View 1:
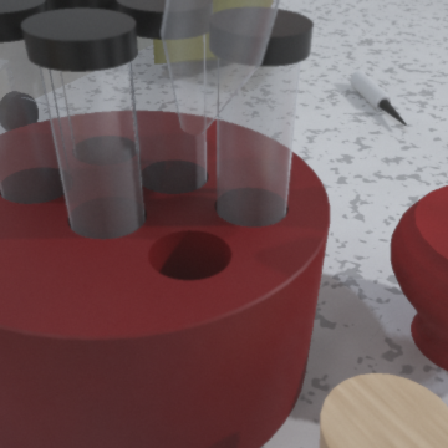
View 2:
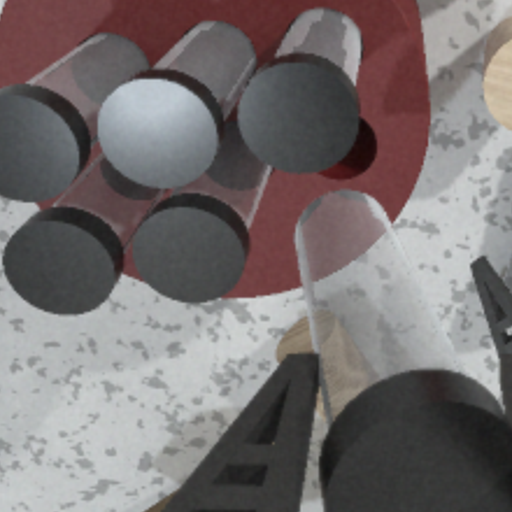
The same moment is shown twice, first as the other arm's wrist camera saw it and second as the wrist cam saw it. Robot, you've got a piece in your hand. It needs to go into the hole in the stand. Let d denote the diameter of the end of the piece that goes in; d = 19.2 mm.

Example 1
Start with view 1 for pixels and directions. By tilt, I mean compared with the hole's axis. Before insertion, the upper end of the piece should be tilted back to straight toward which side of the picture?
Left

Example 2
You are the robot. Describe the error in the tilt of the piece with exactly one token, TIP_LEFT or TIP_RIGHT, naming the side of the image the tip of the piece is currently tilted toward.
TIP_LEFT

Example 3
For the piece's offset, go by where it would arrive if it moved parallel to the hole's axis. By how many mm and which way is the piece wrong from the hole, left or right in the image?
1.3 mm right

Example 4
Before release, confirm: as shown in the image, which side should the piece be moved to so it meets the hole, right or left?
Left

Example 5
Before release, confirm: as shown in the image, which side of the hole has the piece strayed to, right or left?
Right

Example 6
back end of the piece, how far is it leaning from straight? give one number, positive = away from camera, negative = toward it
-4°
